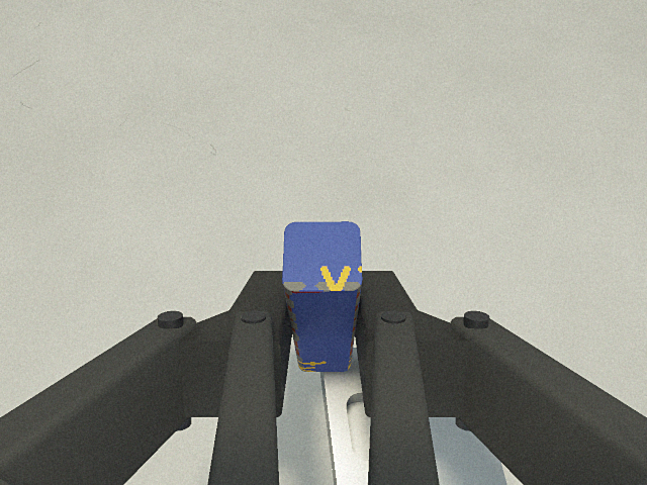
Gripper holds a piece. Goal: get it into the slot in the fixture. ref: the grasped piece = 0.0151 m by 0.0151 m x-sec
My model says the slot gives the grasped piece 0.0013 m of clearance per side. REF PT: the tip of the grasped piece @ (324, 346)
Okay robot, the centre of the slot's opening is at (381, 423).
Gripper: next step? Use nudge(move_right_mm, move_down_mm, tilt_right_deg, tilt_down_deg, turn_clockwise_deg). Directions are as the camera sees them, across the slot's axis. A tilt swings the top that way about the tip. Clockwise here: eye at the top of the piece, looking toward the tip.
nudge(15.5, 21.2, 1, 0, -7)

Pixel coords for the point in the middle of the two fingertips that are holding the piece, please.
(323, 300)

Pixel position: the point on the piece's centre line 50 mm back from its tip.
(322, 272)

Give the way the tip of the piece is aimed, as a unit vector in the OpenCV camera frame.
[0.01, 0.48, 0.88]

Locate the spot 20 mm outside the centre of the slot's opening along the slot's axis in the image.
(389, 408)

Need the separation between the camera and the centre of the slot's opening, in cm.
15.4 cm

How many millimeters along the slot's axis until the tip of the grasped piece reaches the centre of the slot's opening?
Unclear from nearly end-on: about 0 to 14 mm. A look from the side would settle it.

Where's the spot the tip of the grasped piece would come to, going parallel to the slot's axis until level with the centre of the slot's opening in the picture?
(324, 348)

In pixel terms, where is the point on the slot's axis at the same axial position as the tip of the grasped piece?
(381, 422)
